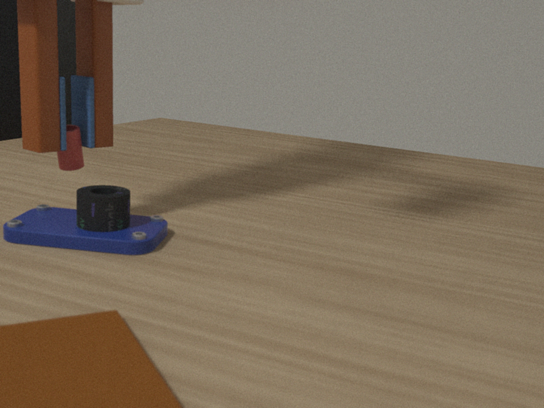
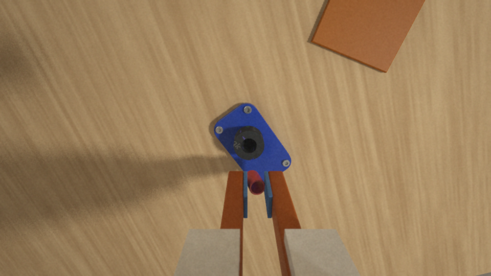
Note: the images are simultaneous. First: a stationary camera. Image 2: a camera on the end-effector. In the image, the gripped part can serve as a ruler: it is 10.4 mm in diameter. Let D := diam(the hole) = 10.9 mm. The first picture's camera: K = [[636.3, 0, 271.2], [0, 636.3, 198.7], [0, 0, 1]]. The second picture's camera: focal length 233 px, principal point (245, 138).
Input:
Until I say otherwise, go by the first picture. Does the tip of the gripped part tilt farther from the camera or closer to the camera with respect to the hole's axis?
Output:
Farther
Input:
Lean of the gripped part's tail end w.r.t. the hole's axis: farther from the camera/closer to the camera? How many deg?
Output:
9.5° closer
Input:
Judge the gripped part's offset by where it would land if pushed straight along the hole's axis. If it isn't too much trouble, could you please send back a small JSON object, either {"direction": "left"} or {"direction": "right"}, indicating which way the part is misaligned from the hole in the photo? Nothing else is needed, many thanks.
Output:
{"direction": "left"}
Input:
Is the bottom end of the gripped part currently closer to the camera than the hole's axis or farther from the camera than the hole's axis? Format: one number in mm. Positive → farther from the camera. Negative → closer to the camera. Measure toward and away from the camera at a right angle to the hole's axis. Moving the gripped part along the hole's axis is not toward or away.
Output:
16.2
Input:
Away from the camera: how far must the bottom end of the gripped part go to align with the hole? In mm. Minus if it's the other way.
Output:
-16.2
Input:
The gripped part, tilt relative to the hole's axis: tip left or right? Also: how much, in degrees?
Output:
6.6° right
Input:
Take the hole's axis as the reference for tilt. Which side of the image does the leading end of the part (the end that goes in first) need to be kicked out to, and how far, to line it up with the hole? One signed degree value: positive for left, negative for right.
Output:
6.6°
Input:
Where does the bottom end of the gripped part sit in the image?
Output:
(71, 166)
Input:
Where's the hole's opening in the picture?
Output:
(103, 191)
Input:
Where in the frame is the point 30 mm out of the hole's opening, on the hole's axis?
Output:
(104, 118)
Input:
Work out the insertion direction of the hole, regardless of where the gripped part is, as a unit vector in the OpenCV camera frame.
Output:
[-0.07, 0.97, 0.24]
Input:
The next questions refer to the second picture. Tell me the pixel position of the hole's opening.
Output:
(249, 145)
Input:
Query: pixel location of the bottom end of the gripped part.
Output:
(251, 177)
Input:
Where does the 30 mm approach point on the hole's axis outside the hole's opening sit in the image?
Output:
(249, 163)
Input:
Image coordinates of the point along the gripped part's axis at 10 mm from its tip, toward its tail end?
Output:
(255, 183)
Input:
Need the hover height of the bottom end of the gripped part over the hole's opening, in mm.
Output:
6.9
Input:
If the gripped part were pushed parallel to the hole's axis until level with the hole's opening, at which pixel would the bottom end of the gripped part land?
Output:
(251, 172)
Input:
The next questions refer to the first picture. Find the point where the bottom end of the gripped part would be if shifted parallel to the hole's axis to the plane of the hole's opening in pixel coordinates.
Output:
(71, 181)
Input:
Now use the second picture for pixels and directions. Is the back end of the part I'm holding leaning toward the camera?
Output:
Yes.
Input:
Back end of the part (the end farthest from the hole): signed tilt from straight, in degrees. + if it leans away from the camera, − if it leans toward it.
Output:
-3.8°
